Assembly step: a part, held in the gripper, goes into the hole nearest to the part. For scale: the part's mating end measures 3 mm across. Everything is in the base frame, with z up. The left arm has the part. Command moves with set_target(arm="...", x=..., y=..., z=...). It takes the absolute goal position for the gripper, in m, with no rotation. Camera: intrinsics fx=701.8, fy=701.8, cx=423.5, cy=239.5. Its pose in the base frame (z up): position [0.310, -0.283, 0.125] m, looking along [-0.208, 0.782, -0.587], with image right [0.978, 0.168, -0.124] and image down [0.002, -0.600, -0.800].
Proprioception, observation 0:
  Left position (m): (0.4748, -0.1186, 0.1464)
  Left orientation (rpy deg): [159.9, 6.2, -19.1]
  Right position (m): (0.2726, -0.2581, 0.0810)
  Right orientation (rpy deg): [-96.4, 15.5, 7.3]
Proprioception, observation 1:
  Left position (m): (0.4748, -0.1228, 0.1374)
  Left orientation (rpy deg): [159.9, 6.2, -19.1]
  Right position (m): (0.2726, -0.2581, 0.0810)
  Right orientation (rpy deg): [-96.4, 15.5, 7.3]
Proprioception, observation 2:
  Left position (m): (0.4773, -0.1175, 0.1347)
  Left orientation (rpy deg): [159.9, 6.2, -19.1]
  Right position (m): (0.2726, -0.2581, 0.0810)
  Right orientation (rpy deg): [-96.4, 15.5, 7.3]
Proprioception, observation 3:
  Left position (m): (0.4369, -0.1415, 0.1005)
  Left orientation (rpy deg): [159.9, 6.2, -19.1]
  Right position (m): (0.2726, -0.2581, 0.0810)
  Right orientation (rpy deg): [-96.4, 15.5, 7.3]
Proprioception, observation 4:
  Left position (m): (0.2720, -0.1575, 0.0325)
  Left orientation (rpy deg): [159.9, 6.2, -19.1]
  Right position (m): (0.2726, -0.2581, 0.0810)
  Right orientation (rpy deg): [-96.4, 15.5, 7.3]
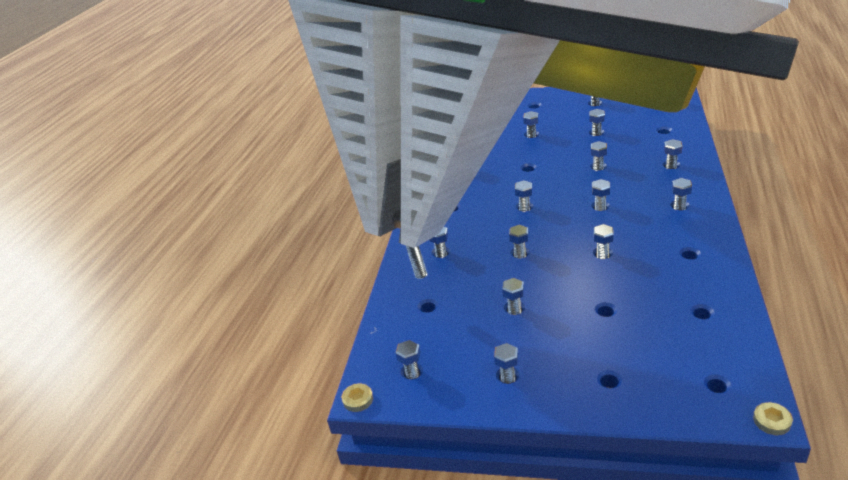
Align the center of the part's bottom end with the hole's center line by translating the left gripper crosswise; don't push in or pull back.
set_target(arm="left", x=0.2727, y=-0.1587, z=0.0325)
